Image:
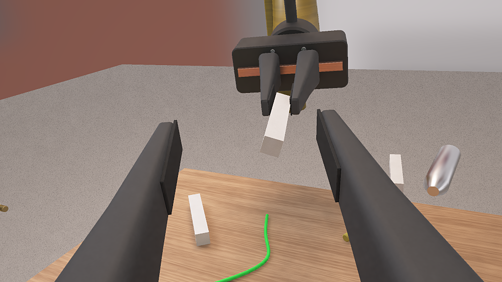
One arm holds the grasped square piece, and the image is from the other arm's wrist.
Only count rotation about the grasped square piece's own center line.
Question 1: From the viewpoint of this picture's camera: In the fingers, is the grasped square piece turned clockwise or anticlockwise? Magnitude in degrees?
clockwise, 20.6°
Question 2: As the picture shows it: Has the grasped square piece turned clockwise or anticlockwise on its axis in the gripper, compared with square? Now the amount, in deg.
clockwise, 20.6°
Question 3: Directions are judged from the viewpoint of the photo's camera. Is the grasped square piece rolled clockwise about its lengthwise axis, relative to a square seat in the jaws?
yes
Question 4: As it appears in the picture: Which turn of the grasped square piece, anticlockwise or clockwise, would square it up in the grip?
anticlockwise
